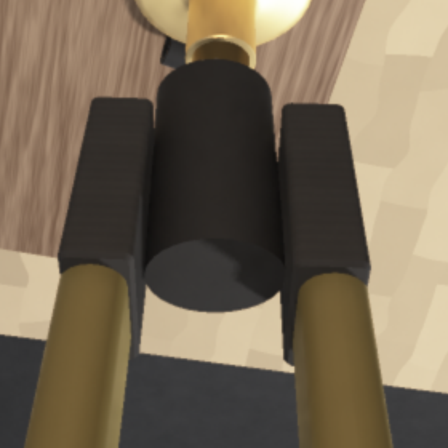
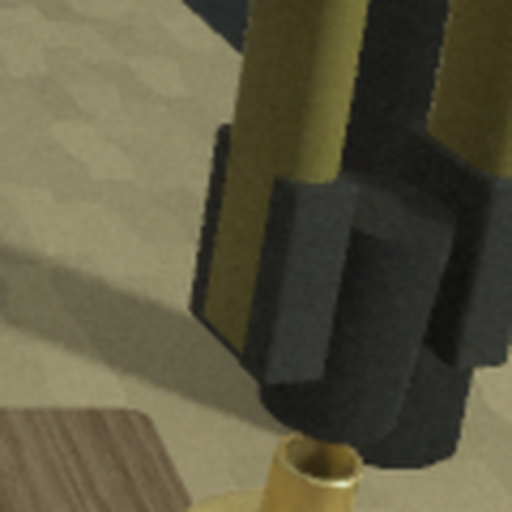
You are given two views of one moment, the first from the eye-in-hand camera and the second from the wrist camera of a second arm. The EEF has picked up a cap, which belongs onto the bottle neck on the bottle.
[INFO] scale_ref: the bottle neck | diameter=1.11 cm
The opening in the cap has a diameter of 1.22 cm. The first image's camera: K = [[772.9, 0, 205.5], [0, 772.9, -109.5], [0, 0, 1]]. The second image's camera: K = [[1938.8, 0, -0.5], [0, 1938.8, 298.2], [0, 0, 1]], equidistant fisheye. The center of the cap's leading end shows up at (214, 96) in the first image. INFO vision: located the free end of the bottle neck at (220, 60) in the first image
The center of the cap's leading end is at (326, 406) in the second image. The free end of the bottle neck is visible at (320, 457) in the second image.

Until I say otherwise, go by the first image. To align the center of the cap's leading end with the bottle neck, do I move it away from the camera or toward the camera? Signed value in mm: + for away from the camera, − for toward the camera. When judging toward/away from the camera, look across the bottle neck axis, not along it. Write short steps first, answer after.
The first image: leading end at (214, 96), bottle neck at (220, 60)
The second image: leading end at (326, 406), bottle neck at (320, 457)
Let g be the gap along the axis, d the offset away from the first image's camera, and s the offset to the right in the first image
s ≈ -0.9 mm
In the first image it looks 5.2 mm out along the axis: 0.75 g + 0.66 d = 5.2
In the second image it looks 6.1 mm out along the axis: 0.84 g - 0.44 d + 0.32 s = 6.1
Solving: g = 7.4 mm, d = -0.5 mm
Answer: 0.5
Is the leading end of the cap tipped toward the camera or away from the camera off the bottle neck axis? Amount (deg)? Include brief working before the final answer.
Leading end at (214, 96)
20 mm back along its center line: (215, 222)
If it were straight, that would be at (210, 223)
The difference has a component of 0.6 px toward the camera
At about 4.39 px/mm, that's 0.6 / 4.39 = 0.1 mm
Its back end leans asin(0.1 / 20) = 0° that way
Answer: 0°
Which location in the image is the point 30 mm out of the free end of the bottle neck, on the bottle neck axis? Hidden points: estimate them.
(216, 245)
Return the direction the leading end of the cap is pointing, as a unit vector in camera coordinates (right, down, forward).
[0.00, -0.58, 0.81]
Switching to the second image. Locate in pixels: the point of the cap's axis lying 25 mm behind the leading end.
(380, 221)
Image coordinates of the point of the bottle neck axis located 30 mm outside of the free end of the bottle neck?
(379, 242)
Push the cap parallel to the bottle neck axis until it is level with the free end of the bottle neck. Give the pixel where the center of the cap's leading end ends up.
(312, 456)
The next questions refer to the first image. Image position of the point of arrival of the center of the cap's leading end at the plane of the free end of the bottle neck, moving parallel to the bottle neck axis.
(215, 58)
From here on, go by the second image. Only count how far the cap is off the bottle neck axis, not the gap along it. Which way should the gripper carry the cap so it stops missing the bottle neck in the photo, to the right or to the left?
It should carry it to the right.
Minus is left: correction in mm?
1.0 mm
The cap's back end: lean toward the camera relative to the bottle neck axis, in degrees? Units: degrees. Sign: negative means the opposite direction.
-1
